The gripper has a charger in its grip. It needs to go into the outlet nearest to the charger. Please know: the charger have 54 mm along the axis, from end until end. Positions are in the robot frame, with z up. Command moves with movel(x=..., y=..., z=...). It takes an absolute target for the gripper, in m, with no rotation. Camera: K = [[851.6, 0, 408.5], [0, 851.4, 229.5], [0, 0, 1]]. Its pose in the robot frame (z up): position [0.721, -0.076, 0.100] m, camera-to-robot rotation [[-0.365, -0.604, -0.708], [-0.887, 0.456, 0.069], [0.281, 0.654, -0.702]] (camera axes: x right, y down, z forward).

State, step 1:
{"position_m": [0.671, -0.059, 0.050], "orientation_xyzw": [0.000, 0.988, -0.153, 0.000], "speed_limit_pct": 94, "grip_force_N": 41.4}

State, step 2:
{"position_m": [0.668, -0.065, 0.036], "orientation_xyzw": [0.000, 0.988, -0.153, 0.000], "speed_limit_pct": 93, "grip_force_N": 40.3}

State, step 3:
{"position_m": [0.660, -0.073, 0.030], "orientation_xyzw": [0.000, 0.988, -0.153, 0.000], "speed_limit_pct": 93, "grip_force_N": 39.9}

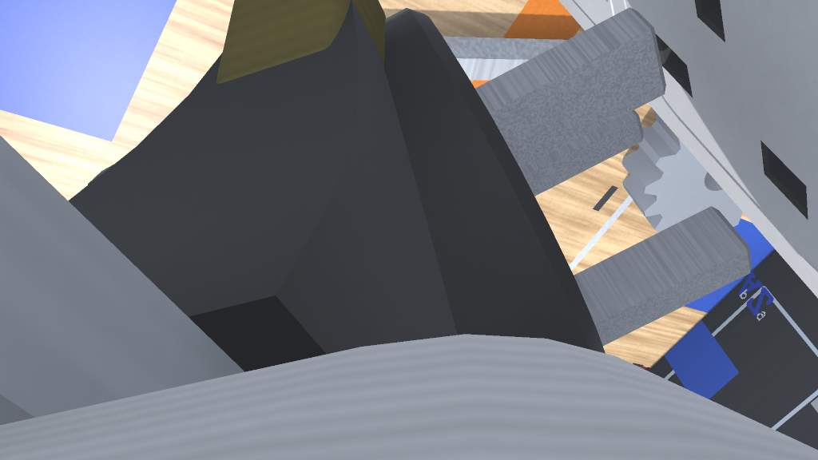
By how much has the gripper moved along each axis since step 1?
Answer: [-0.011, -0.014, -0.020]
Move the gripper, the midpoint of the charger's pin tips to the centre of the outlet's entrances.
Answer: movel(x=0.660, y=-0.080, z=0.027)
